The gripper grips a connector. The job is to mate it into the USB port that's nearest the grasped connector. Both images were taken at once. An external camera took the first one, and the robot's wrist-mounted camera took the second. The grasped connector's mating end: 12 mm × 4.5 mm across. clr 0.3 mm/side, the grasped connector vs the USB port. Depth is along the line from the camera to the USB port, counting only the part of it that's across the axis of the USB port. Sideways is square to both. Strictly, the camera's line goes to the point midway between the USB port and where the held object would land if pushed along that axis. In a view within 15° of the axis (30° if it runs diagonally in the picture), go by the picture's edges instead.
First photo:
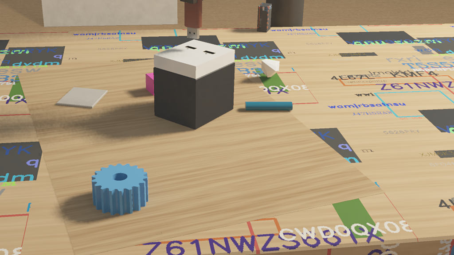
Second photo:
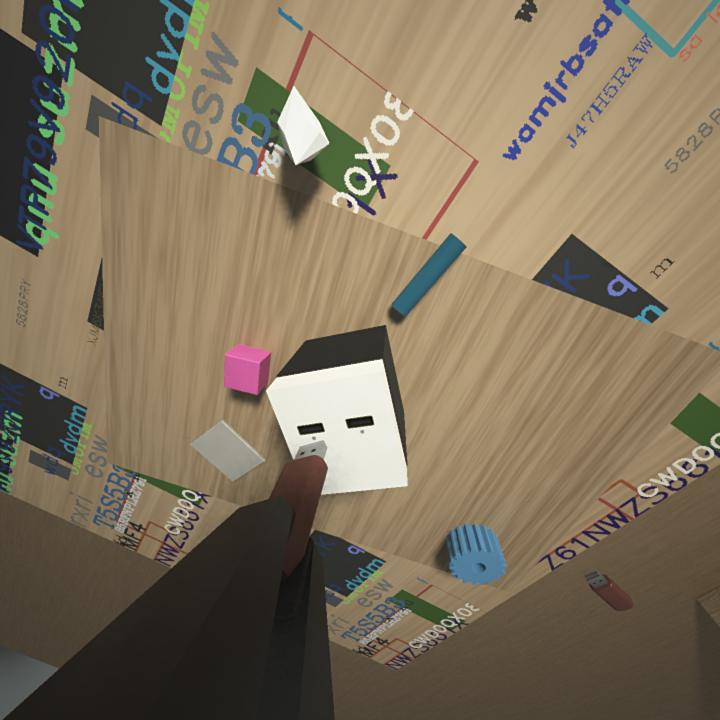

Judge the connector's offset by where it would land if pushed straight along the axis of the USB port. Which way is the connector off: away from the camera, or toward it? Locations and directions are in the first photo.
toward
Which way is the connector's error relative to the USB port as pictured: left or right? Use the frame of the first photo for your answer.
Right
